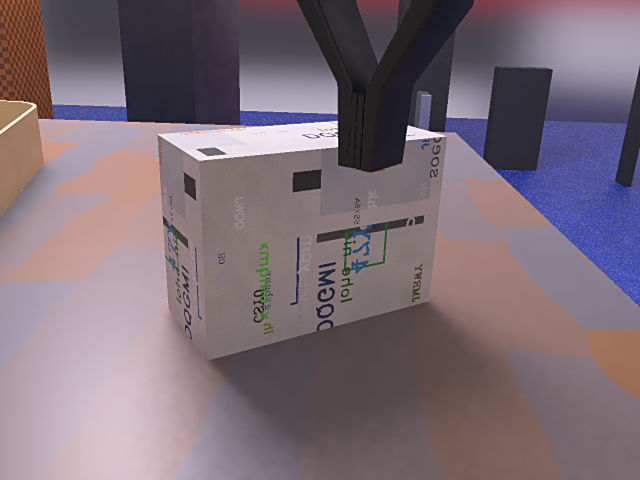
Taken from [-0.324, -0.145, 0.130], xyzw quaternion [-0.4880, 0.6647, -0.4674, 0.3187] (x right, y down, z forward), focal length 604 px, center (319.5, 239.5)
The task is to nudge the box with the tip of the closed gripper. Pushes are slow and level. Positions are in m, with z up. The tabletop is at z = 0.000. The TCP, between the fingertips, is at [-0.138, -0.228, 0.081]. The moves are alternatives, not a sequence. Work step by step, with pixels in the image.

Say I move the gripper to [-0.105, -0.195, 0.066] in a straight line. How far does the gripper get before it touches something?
Path of the gripper's tip: [370, 164] to [254, 185]
Height above the table: 0.081 m to 0.066 m
After 0.027 m, a finger hits the box at [306, 150].
Answer: About 0.027 m

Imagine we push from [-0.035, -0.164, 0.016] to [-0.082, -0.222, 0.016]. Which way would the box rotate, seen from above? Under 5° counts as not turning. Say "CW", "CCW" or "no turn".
Center of mass: [304, 224]
Path: [162, 248] to [300, 273]
The line of the push goes through the center of mass.
The fingertip meets that side 39° from head-on, so it slides along it, and the force ends up right of the center of mass.
That turns it counterclockwise.
Answer: CCW
